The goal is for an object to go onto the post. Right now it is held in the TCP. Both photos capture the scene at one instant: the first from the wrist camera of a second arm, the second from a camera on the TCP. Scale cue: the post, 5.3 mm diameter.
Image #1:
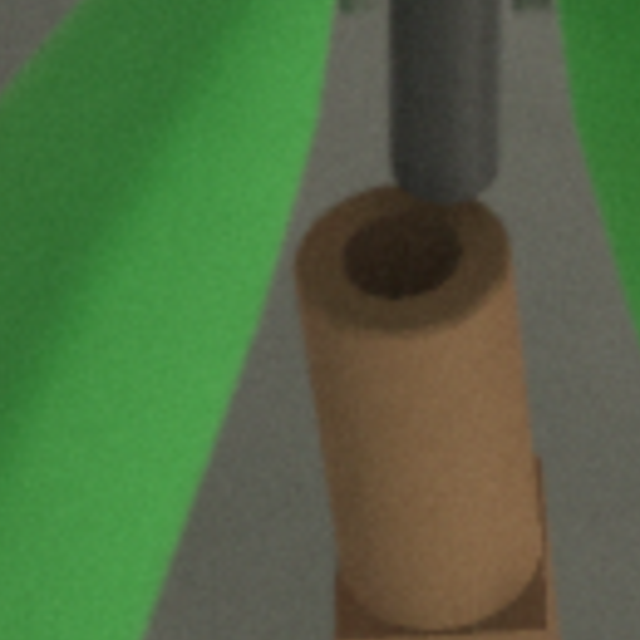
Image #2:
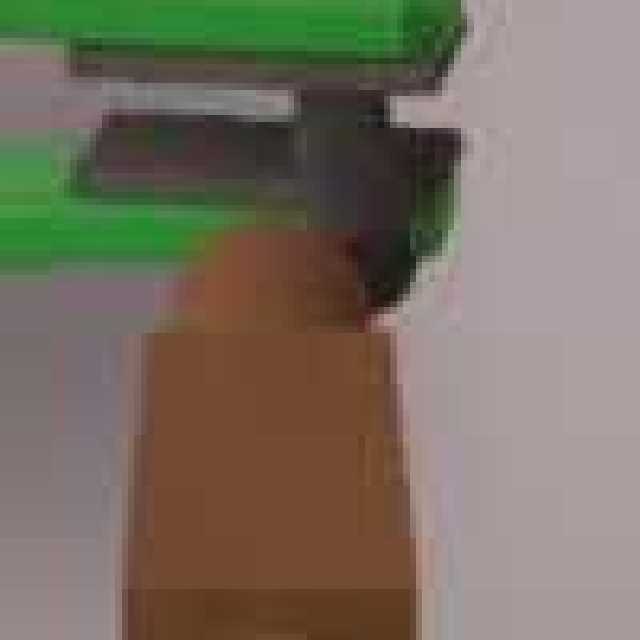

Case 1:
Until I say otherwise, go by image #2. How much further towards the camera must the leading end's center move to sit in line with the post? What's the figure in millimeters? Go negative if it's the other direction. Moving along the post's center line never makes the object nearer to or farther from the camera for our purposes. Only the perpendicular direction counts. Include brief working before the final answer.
Image #2: leading end at (269, 317), post at (363, 273)
Image #1: leading end at (401, 254), post at (445, 173)
Let g be the gap along the axis, d the offset away from image #2's camera, and s the offset to the right in image #2
s ≈ -4.9 mm
In image #2 it looks 1.5 mm out along the axis: 0.35 g + 0.93 d + 0.03 s = 1.5
In image #1 it looks 3.8 mm out along the axis: 0.71 g - 0.07 d - 0.7 s = 3.8
Solving: g = 0.7 mm, d = 1.5 mm
=> 1.5
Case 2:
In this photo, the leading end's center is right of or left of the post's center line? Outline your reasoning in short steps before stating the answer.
Leading end at (269, 317), post at (363, 273)
Gap along the axis ≈ 0.6 mm
Pushed straight on, it lands at (268, 312)
Its miss has a component of 97.8 px left
Scale that way ≈ 19.79 px/mm
Offset = 97.8 / 19.79 = 4.9 mm
=> left
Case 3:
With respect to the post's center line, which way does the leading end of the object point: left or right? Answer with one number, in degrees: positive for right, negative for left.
1
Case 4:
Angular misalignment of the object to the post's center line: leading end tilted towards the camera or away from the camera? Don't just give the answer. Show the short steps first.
If it were straight, the object would be seen about 21° from end-on
It's seen about 16° from end-on
Its tail end leans 21 - 16 = 5° towards the camera, so its leading end points away from the camera
=> away
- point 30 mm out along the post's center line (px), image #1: (445, 576)
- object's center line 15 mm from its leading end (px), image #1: (430, 472)
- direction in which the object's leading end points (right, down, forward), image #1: [-0.09, -0.84, -0.54]
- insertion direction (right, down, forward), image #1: [0.00, -0.83, -0.56]
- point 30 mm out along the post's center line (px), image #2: (394, 517)
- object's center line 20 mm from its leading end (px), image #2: (269, 439)
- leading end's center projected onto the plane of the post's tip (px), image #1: (401, 245)
